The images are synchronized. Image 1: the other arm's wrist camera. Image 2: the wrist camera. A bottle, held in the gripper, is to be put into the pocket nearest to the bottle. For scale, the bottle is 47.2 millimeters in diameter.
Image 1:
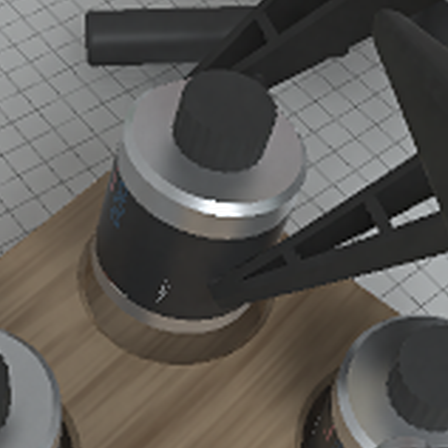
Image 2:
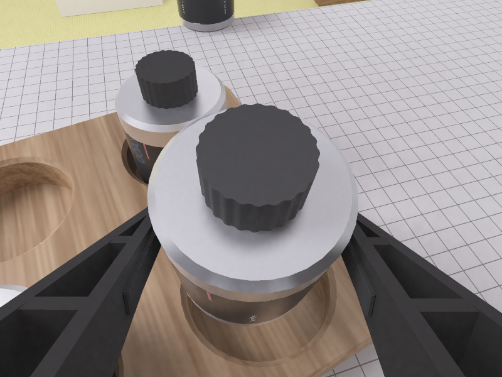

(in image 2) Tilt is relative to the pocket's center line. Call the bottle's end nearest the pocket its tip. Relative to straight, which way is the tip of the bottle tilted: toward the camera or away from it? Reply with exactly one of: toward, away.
away
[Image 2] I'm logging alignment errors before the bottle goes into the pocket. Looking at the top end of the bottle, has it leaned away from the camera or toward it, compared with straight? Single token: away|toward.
toward
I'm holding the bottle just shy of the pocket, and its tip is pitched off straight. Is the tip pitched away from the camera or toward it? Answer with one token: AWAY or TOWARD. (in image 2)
AWAY
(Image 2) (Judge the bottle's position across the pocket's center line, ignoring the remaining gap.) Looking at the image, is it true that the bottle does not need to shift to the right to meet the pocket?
No
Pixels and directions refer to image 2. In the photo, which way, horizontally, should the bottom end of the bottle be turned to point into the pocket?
Right
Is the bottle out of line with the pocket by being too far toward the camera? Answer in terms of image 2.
No
